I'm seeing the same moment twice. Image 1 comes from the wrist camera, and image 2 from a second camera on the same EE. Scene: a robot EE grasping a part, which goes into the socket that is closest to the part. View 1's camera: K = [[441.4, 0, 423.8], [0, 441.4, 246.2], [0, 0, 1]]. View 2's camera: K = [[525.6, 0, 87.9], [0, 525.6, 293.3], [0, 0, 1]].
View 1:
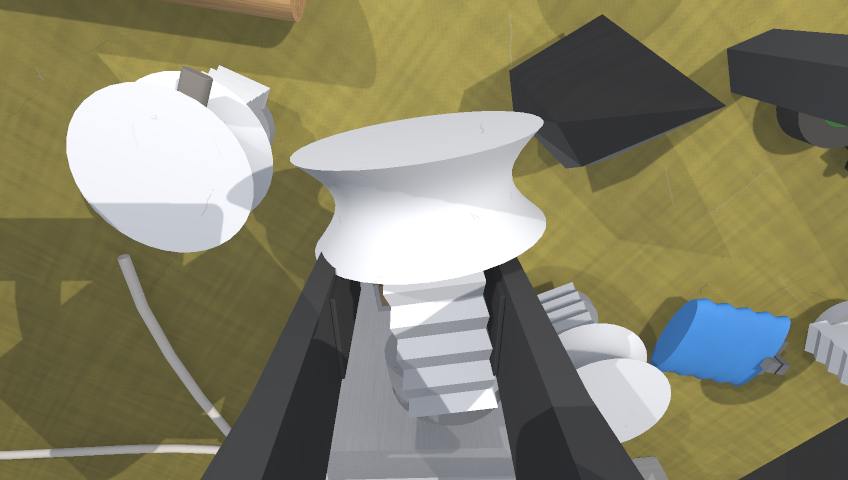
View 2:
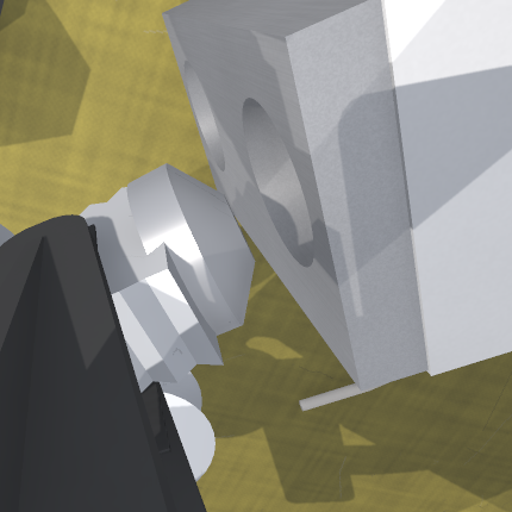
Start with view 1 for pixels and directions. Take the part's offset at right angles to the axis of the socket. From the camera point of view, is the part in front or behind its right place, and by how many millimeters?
In front, 11 mm
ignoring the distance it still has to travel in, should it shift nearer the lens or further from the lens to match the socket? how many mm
further from the lens, 11 mm
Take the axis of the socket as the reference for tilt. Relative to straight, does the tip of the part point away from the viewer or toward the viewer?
toward
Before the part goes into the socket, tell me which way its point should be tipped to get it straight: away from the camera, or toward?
Away
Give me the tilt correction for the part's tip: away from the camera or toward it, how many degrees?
Away from the camera, 4°
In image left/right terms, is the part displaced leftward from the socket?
No
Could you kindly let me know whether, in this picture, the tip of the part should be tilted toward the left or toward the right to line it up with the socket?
The tip should be tilted toward the left.
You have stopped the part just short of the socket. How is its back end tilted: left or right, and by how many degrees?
Left, 8°
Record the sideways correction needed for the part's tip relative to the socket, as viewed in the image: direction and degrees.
Left, 8°
